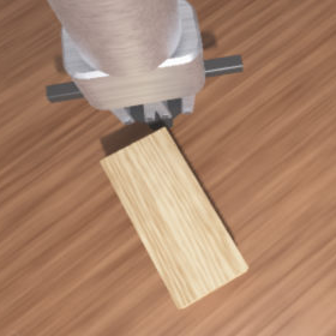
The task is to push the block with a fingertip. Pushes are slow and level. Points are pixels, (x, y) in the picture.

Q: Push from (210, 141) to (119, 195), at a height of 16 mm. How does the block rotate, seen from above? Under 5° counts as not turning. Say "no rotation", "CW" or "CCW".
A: CCW
